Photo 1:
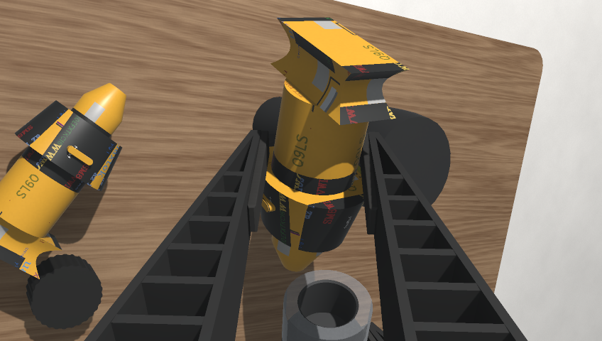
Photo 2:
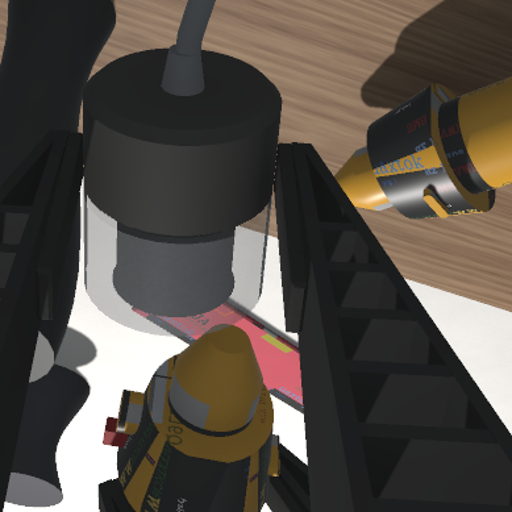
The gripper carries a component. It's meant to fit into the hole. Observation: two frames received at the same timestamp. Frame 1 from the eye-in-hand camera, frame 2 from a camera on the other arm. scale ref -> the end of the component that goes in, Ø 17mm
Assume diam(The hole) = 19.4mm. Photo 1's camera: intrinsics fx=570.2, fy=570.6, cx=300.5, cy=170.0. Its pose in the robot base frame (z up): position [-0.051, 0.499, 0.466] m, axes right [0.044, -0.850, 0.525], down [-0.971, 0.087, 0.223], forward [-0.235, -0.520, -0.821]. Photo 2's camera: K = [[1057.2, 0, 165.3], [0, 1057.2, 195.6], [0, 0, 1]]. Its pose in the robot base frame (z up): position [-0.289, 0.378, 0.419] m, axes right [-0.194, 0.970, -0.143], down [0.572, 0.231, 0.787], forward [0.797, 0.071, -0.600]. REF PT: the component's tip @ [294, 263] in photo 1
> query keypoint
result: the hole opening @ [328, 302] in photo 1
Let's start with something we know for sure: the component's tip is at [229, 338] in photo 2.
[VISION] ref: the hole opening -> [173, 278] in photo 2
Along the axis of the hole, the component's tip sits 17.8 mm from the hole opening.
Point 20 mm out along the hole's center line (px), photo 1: [333, 260]
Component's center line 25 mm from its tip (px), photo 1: [307, 199]
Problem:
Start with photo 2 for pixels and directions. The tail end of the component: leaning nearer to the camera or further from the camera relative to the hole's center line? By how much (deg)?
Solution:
Further, 1°
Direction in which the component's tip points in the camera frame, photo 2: [0.17, -0.81, -0.56]
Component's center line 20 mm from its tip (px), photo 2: [207, 414]
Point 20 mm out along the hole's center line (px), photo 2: [169, 366]
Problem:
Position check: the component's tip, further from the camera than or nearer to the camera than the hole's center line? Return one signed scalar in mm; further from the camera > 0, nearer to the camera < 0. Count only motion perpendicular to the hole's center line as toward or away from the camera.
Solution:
6.4
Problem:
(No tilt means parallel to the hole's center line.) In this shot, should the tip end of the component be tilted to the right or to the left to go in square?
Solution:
It should be tilted to the left.
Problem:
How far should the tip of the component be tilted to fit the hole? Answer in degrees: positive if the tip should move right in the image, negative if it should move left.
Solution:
-8°
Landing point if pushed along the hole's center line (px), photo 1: [291, 300]
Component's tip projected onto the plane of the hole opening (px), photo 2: [235, 260]
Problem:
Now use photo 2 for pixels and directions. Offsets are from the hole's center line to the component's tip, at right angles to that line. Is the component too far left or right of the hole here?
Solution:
right
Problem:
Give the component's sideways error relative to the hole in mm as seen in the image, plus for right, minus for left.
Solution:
+10.5 mm
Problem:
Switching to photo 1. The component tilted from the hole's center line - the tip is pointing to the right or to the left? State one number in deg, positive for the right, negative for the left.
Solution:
-6
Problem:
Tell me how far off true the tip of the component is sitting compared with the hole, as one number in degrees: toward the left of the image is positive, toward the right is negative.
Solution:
6°
